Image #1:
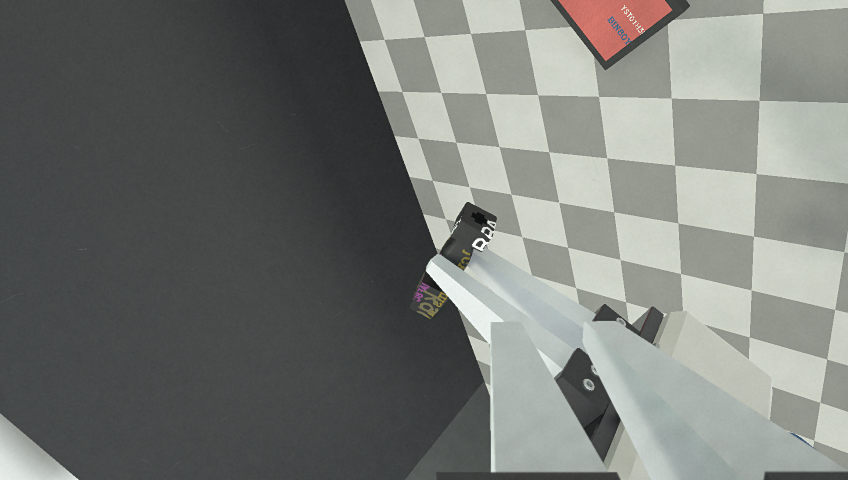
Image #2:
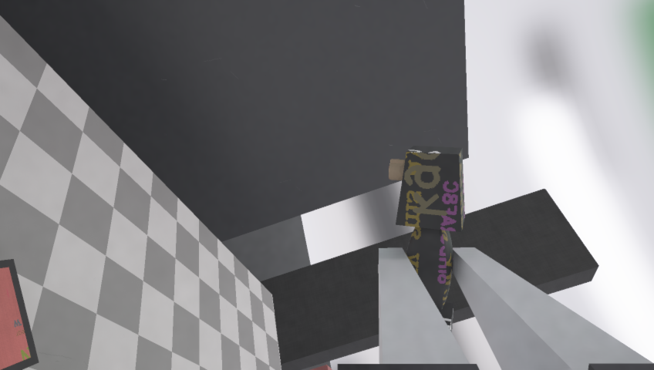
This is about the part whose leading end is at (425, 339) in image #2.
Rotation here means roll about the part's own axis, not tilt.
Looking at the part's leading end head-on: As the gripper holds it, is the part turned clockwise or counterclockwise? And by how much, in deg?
Counterclockwise, 20°
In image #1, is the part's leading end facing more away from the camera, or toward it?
Toward
